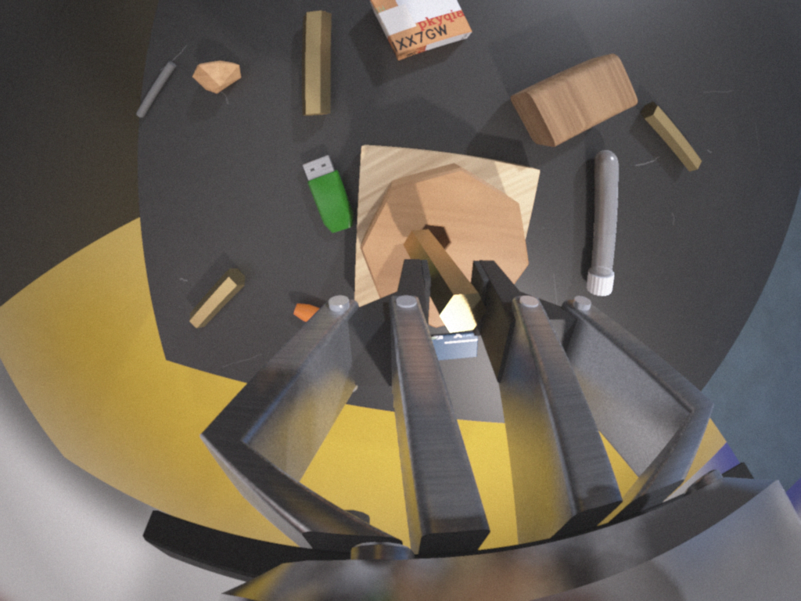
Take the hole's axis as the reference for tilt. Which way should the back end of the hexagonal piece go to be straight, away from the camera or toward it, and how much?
Toward the camera, 4 degrees.

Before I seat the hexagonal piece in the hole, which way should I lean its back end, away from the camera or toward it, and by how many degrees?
Toward the camera, by 4 degrees.

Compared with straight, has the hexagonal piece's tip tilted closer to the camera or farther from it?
Closer to the camera.

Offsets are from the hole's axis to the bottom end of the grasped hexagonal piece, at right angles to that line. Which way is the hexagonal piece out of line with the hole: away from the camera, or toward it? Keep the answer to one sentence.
It is out of line toward the camera.

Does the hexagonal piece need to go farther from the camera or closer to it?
Farther from the camera, by 2.4 mm.

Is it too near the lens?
Yes

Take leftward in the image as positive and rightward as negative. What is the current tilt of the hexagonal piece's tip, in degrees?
10°

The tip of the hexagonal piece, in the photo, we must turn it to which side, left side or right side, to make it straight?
right

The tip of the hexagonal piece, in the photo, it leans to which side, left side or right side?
left

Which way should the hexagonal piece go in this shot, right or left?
It should go right.

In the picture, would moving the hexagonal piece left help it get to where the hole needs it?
No

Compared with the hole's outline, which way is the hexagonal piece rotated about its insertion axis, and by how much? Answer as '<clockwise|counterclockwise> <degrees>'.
counterclockwise 5

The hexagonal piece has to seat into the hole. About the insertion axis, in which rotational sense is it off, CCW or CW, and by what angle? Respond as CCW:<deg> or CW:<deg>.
CCW:5
